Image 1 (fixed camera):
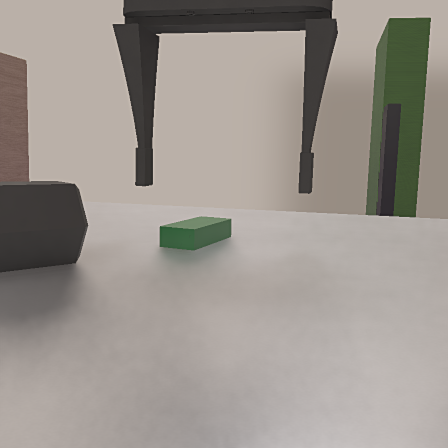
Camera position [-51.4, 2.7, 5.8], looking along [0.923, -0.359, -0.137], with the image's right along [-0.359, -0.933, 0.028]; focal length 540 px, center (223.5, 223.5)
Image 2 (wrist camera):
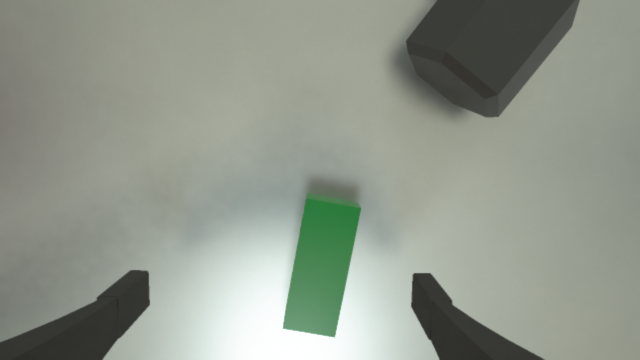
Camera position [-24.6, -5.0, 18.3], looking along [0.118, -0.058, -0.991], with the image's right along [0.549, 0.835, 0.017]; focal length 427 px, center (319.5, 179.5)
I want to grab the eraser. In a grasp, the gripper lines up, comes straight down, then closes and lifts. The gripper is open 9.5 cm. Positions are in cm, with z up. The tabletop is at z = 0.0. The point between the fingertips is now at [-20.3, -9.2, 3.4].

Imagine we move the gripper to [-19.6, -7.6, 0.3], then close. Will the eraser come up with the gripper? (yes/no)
yes
